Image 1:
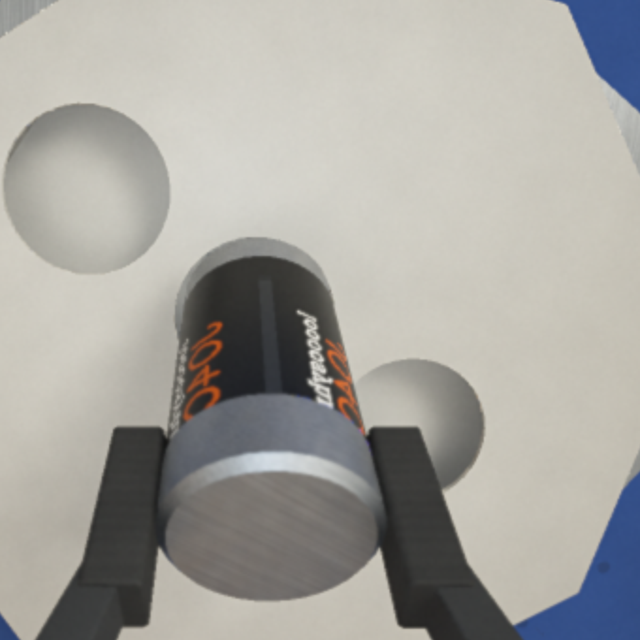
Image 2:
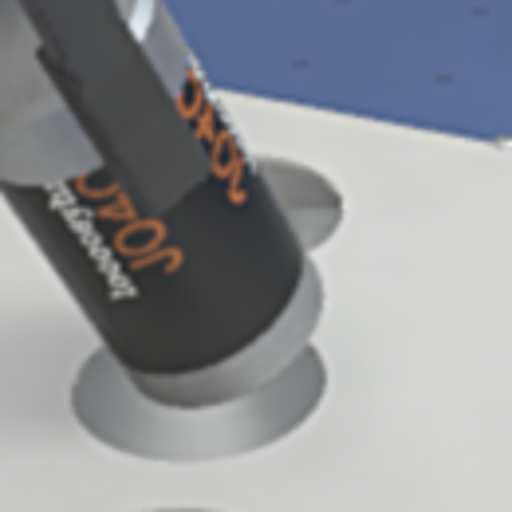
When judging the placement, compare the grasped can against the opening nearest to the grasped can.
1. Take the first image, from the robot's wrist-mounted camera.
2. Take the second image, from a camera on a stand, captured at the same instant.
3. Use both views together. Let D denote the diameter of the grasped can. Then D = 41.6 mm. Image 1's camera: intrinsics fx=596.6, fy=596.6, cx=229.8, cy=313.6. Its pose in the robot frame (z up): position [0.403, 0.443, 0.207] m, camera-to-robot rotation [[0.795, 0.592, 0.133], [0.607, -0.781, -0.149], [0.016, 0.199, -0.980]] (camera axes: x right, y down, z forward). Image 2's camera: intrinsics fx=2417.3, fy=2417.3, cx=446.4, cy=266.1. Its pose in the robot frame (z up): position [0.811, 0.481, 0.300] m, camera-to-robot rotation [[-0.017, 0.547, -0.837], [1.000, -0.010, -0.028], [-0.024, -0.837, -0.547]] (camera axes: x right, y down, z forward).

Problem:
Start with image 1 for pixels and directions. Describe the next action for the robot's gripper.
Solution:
Swing the grasped can's back end 23° toward the top of the picture, pivoting on its leading end. Shift the grasped can 7.3 mm toward the bottom of the picture. Then push it straight in.
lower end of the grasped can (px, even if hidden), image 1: (257,299)
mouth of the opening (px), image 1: (254,317)
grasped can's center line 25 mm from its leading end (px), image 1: (260,352)
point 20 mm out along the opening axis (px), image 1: (258,332)
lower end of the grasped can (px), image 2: (227,329)
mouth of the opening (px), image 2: (198,383)
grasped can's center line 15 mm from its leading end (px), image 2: (195,279)
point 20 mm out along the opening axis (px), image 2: (190,297)
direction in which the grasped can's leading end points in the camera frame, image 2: [0.34, 0.65, 0.68]
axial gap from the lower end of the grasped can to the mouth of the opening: 9.6 mm
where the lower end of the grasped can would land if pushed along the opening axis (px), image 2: (231,370)
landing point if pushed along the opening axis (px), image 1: (255,294)
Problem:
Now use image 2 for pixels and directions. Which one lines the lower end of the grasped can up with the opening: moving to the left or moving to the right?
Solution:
left
